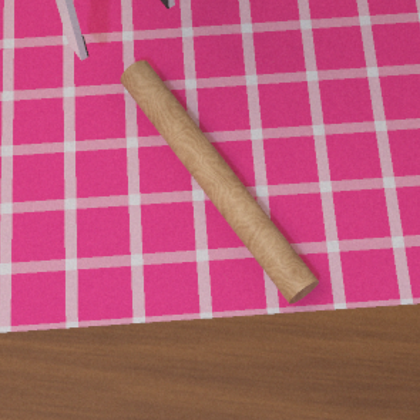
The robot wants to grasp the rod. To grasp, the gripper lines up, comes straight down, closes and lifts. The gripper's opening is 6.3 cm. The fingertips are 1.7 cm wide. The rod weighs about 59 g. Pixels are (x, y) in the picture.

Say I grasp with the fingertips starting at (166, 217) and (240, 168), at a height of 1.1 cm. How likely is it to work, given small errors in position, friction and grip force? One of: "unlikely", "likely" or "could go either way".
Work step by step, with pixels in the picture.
Way in: clear.
The fingers overlap it by 1.3 cm from their tips.
Width at the pads: 2.4 cm
Once gripped, the pads press on it head-on.
Weight: about 59 g
Center of mass: (215, 177), 0.5 cm horizontally from the middle of where it's gripped
The pads can hold that.
Answer: likely
